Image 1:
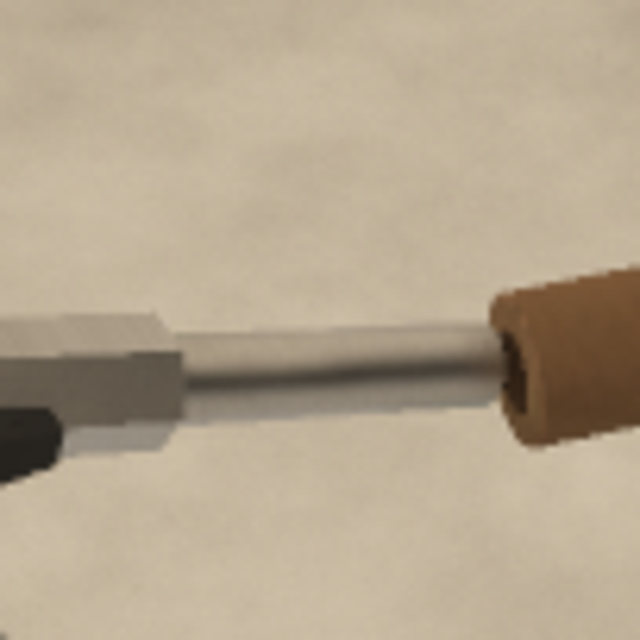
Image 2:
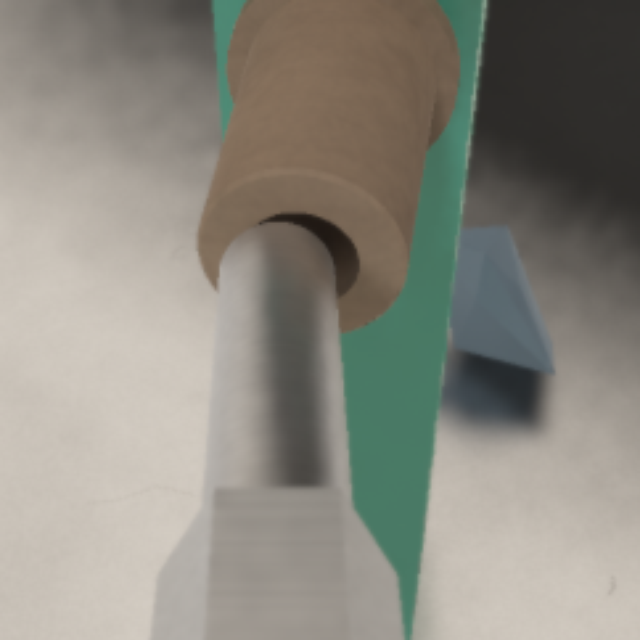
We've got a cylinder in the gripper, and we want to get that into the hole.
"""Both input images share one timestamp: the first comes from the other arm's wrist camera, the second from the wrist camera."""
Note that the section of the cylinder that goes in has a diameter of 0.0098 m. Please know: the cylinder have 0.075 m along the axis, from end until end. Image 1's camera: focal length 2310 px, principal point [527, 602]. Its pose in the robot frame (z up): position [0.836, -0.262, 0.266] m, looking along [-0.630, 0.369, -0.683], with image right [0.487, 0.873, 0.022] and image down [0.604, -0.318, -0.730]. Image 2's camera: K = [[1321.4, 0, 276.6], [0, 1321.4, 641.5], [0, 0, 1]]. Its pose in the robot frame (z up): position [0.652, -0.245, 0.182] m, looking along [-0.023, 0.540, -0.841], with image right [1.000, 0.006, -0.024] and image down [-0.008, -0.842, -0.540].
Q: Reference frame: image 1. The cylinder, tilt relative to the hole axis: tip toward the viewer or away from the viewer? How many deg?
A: away, 18 deg

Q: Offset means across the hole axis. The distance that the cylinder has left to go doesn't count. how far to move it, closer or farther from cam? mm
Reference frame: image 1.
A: closer, 1.0 mm

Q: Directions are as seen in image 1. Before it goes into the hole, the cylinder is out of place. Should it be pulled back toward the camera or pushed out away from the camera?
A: Pulled back

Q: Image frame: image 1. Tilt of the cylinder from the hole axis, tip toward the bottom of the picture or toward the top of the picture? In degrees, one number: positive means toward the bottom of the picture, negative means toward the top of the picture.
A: 7

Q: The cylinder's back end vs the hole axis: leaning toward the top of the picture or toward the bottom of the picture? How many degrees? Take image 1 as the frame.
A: up, 7 deg

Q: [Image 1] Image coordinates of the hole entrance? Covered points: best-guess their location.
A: [513, 372]

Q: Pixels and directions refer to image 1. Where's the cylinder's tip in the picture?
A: [489, 364]

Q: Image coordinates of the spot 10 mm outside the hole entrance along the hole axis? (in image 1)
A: [430, 389]

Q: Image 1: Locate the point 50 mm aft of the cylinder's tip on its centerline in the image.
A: [85, 385]

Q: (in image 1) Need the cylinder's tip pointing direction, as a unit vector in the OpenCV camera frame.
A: [0.82, -0.10, 0.56]

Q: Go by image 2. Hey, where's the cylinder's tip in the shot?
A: [277, 272]

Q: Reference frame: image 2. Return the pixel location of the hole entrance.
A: [300, 260]

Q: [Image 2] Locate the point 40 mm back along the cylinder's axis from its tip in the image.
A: [277, 555]

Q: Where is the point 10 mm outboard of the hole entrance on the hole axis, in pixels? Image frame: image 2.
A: [282, 343]

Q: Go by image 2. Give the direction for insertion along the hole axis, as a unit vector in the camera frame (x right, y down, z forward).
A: [0.16, -0.83, 0.53]

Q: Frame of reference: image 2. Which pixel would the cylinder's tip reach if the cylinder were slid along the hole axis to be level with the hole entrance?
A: [281, 254]

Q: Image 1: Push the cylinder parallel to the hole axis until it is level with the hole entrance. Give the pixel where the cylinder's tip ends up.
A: [508, 360]

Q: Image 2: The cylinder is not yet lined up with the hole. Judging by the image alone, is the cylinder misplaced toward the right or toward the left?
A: Toward the left

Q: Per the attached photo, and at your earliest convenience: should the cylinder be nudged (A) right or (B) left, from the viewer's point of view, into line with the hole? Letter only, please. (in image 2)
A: A
